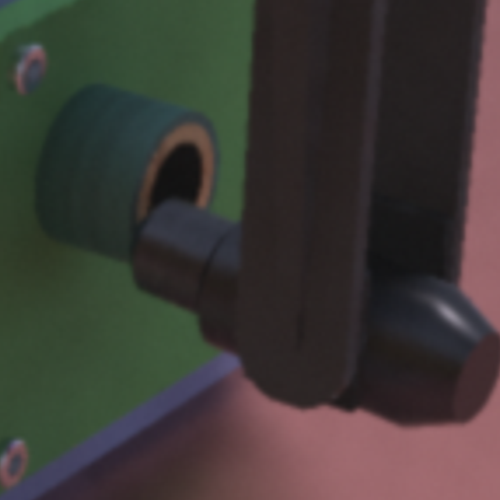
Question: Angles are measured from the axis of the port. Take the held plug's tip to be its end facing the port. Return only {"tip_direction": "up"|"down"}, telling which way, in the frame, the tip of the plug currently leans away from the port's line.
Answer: {"tip_direction": "up"}
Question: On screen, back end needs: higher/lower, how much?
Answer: Higher, 5°
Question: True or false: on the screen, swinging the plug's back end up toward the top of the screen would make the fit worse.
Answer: False
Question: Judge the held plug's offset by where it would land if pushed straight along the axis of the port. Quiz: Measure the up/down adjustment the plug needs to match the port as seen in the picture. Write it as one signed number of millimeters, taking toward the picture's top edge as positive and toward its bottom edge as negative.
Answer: +7 mm
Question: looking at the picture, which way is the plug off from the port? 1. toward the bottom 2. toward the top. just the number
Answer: 1
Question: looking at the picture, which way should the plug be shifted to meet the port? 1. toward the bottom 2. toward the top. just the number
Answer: 2
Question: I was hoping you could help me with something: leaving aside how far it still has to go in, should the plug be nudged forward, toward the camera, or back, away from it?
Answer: back
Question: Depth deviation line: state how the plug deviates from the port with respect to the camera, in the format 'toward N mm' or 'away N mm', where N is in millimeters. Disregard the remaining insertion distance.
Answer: toward 7 mm
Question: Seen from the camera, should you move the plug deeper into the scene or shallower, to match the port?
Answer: Deeper
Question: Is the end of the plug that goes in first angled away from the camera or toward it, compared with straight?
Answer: toward
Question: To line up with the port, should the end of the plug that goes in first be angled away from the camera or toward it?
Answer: away
